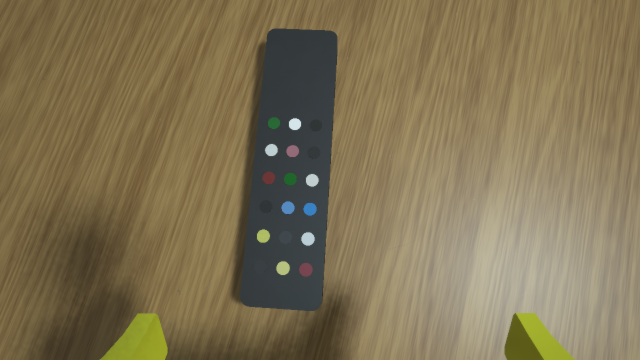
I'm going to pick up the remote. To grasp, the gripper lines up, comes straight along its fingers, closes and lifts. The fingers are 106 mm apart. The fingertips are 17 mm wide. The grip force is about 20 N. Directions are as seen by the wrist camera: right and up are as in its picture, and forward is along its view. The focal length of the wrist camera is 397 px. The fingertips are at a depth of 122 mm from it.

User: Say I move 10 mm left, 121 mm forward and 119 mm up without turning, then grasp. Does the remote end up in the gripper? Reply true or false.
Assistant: true
